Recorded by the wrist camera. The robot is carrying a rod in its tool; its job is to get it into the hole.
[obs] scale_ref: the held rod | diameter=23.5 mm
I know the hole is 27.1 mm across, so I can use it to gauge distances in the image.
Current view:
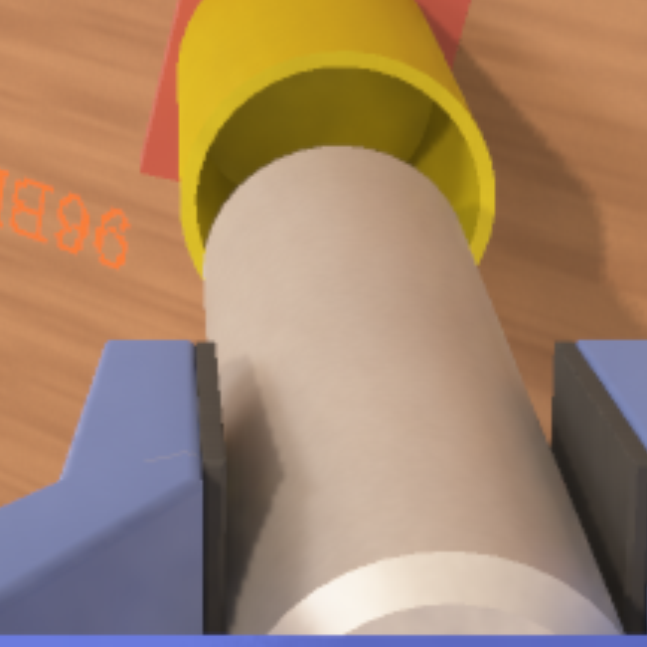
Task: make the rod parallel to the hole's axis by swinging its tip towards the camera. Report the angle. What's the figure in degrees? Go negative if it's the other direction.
0

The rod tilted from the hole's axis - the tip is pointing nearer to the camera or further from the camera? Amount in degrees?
0 degrees

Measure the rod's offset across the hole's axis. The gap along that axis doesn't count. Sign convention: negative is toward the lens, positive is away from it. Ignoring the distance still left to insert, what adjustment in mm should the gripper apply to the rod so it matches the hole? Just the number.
-0.7

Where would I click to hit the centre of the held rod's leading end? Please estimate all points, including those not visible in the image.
(333, 263)

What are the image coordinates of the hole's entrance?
(337, 203)

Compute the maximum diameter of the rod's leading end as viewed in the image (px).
218 px

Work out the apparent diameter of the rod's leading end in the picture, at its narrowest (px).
201 px

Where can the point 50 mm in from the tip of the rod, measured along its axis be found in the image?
(394, 538)

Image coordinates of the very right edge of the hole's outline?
(477, 172)

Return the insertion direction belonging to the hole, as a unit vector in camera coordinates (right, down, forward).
[0.00, -0.29, 0.96]

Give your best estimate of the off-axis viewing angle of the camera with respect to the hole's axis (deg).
20 degrees

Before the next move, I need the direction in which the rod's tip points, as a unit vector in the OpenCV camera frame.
[0.00, -0.29, 0.96]

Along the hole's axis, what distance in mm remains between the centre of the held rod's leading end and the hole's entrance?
13.1 mm

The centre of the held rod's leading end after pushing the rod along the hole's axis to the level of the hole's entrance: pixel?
(323, 213)

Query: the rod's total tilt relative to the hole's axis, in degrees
0 degrees
